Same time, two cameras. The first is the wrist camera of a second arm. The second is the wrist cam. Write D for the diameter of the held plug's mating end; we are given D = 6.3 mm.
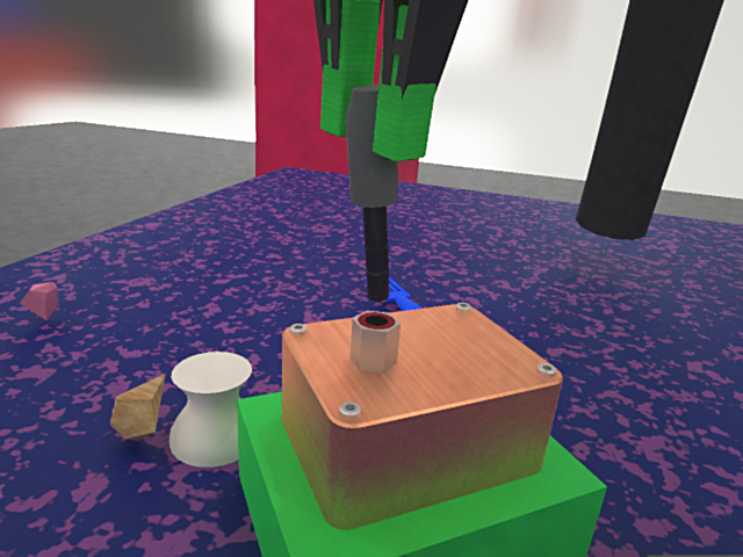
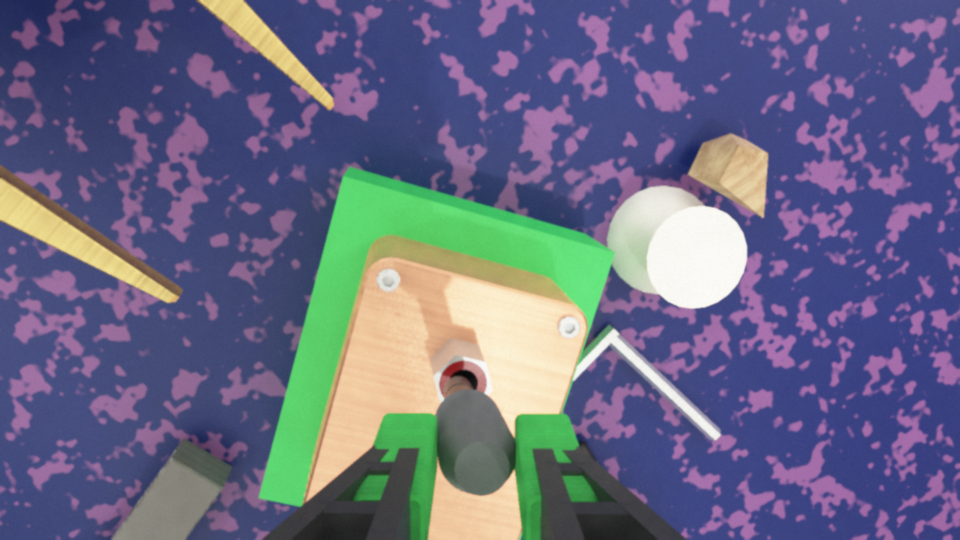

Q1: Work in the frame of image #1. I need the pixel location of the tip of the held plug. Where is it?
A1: (378, 298)

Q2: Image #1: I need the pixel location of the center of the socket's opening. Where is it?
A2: (376, 320)

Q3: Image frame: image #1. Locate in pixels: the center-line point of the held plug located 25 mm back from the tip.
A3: (375, 216)

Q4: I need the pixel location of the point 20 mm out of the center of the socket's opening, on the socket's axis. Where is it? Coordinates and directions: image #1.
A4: (381, 256)

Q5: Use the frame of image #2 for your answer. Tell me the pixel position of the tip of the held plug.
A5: (457, 389)

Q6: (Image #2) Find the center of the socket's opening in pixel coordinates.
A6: (463, 383)

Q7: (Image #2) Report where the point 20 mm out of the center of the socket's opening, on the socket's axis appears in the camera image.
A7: (472, 417)

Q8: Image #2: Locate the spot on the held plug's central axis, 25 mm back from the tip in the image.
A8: (466, 416)

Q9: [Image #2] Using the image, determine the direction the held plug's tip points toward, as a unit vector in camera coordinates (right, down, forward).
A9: [-0.09, -0.04, 0.99]

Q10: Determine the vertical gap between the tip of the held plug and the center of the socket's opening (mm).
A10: 8.4 mm

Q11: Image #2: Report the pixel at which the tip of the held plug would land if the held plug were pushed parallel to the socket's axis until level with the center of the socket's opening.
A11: (454, 376)

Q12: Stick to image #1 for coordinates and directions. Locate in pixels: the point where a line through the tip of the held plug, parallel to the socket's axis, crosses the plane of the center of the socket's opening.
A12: (376, 324)

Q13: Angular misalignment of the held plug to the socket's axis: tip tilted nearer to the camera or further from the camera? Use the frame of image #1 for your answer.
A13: Further

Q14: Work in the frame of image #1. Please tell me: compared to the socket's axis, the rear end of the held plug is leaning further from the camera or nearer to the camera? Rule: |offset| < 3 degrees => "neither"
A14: Nearer

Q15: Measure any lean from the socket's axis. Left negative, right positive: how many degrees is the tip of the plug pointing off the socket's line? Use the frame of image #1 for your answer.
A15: 6°

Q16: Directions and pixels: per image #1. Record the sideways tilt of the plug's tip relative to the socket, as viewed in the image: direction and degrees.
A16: Right, 6°

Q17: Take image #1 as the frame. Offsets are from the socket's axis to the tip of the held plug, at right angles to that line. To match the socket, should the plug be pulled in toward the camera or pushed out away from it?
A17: Pushed out

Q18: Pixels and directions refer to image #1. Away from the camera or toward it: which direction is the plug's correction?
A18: Away from the camera.

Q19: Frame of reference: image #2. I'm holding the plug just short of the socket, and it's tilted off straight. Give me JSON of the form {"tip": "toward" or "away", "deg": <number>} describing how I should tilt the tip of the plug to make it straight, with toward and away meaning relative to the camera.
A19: {"tip": "toward", "deg": 10}

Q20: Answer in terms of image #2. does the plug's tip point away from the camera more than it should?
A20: yes
